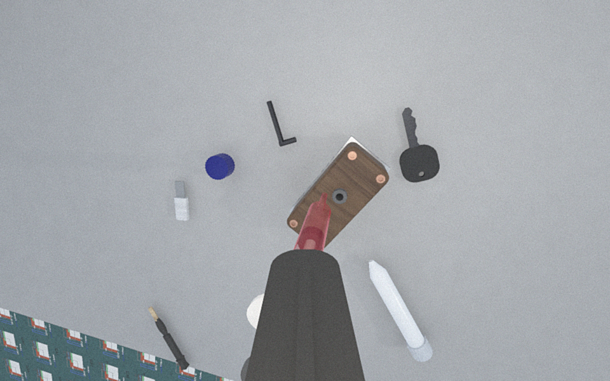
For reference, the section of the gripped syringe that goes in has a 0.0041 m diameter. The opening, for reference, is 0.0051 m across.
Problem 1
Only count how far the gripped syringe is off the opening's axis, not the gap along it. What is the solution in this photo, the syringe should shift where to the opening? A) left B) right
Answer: B
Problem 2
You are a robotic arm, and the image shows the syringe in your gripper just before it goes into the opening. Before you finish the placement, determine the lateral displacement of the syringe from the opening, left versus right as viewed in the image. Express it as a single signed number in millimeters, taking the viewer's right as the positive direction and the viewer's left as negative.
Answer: -9.5 mm
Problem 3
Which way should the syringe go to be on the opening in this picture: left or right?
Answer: right
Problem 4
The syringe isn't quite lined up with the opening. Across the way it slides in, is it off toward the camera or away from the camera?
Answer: toward
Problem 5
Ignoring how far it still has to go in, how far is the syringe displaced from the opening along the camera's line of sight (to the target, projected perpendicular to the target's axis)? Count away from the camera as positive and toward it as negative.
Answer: -2.2 mm
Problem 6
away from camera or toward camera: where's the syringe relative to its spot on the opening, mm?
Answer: toward camera, 2.2 mm
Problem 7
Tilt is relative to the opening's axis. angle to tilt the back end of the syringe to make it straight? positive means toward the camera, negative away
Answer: +4°
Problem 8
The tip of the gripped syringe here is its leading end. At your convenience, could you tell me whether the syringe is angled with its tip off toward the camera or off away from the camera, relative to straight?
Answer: Toward
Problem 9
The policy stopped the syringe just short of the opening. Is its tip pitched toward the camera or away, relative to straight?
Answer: Its tip is pitched toward the camera.
